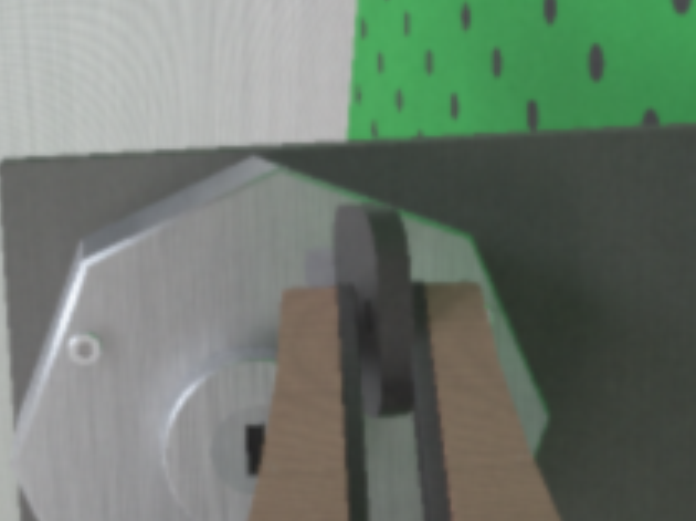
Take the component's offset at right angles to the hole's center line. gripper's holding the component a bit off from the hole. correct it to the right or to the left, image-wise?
to the left
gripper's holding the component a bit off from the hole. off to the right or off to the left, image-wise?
to the right
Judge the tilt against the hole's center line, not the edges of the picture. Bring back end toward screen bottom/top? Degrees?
Toward screen bottom, 2.4°
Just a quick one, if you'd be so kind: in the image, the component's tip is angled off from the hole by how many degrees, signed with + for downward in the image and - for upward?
+2.4°
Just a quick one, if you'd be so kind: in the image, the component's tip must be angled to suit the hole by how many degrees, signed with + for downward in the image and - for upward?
-2.4°
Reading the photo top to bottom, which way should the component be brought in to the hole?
Toward the bottom
